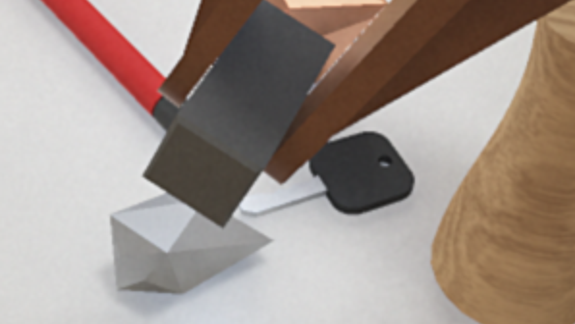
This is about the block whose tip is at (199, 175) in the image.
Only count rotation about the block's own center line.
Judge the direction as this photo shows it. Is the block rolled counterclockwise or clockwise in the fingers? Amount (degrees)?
6° counterclockwise

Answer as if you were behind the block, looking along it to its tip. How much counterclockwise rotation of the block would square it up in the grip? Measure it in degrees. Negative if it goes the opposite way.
6

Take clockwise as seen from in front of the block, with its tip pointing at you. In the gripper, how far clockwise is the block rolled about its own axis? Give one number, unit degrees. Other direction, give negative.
-6

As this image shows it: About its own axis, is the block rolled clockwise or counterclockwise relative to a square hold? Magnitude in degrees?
6° counterclockwise
